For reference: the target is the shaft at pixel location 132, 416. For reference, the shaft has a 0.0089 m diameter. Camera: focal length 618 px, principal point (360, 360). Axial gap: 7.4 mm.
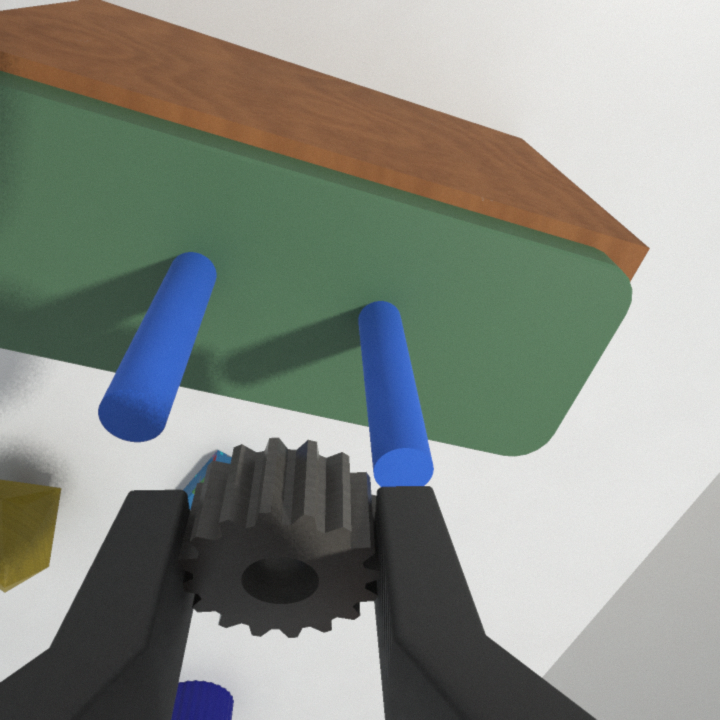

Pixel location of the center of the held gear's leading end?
(286, 504)

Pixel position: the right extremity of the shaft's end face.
(166, 423)

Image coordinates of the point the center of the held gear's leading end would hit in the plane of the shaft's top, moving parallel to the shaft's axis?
(289, 466)

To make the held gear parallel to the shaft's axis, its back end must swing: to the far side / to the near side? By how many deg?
near side, 3 degrees

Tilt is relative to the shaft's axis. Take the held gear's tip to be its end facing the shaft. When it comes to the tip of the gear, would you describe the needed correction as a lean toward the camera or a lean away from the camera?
Away

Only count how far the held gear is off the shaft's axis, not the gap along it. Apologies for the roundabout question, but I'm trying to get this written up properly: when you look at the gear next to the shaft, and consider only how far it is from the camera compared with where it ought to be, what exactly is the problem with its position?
It's too far from the camera
